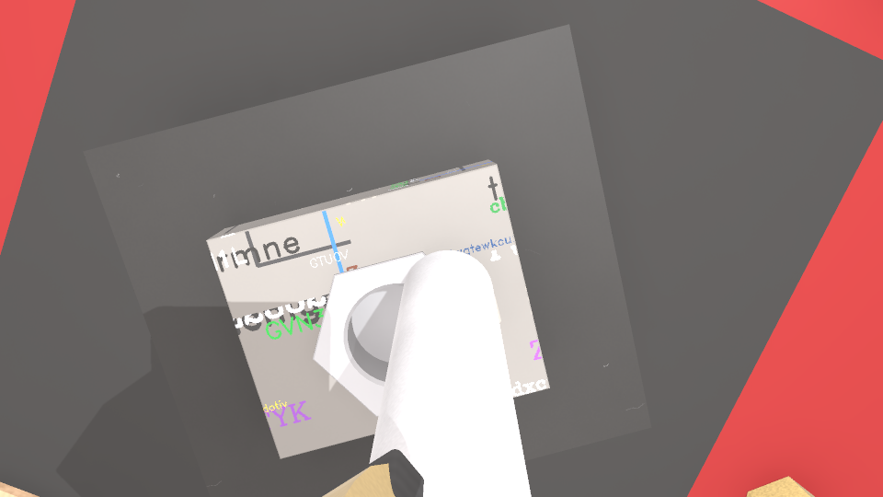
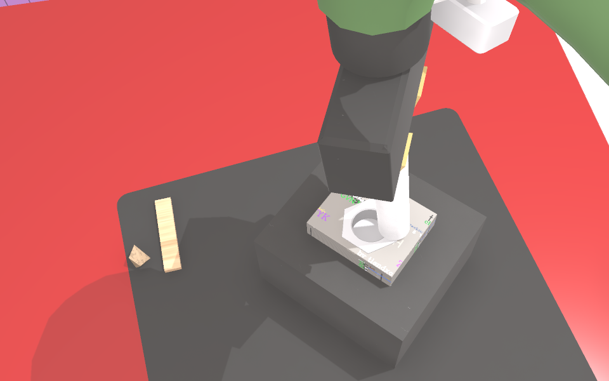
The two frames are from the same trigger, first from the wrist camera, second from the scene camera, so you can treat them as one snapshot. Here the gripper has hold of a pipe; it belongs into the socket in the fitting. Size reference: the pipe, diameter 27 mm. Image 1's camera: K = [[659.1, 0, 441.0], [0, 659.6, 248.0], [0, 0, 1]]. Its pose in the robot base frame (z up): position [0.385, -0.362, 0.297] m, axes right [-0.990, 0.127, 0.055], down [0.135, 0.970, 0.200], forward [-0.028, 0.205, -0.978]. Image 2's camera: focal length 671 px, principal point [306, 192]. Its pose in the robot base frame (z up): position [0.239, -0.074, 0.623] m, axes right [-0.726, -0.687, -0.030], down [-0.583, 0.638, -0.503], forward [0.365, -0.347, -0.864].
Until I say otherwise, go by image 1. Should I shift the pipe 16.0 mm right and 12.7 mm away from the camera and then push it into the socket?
Not yet. That move goes the wrong way. Tilt the pipe's rear end 4° right and 5° towards the camera, pivoting on its tip. Move the pipe 16.0 mm left and 12.7 mm away from the camera. Then slide it straight in.
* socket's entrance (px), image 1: [398, 336]
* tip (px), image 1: [448, 293]
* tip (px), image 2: [394, 226]
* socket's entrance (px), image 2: [370, 224]
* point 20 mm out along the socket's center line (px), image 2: [371, 213]
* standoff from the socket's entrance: 1.7 mm
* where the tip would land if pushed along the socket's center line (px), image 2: [393, 227]
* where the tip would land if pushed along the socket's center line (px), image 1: [447, 291]
